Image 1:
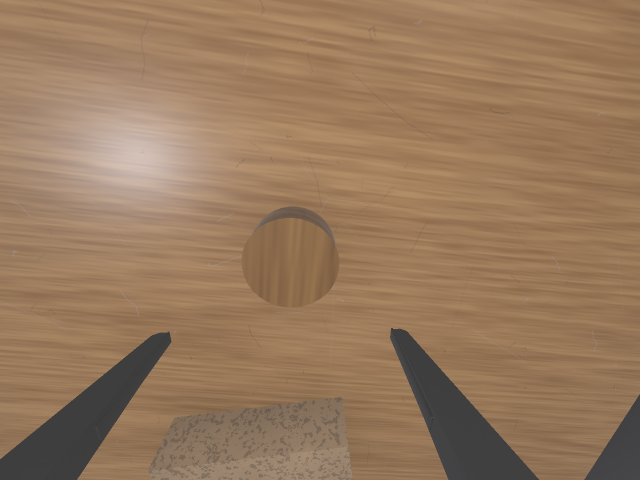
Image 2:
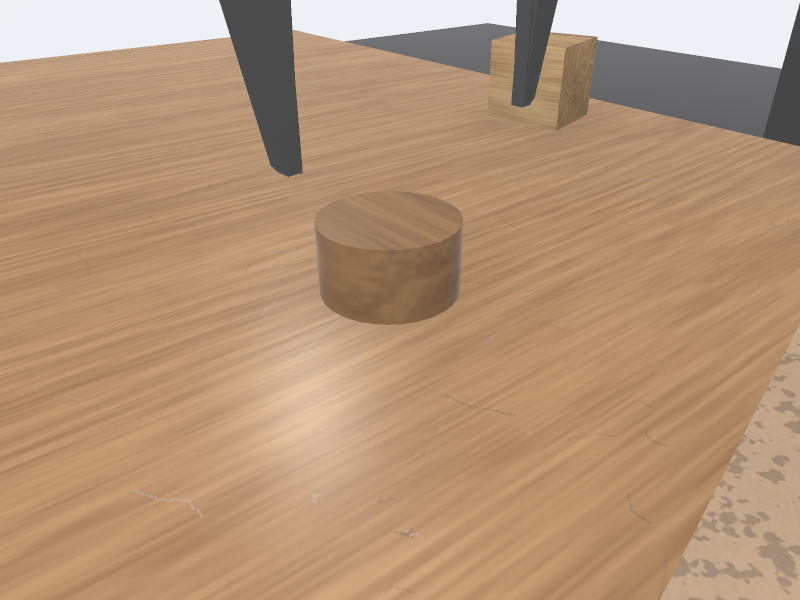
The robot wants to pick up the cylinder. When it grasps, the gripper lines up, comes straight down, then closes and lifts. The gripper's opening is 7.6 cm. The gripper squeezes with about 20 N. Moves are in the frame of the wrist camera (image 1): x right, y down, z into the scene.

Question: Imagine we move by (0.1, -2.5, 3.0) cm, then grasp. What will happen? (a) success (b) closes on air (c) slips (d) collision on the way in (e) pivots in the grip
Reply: a

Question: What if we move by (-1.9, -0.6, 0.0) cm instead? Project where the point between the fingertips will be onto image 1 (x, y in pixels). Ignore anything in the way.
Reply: (227, 318)

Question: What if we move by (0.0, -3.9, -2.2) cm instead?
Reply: (270, 217)

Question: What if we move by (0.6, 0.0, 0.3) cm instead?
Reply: (301, 331)

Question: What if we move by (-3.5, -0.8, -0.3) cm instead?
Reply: (175, 314)

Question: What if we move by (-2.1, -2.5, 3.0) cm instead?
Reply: (245, 256)

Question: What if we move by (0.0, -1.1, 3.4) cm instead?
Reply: (292, 286)

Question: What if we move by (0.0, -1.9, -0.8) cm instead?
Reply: (278, 283)

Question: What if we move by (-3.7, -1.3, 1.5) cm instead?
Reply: (195, 289)
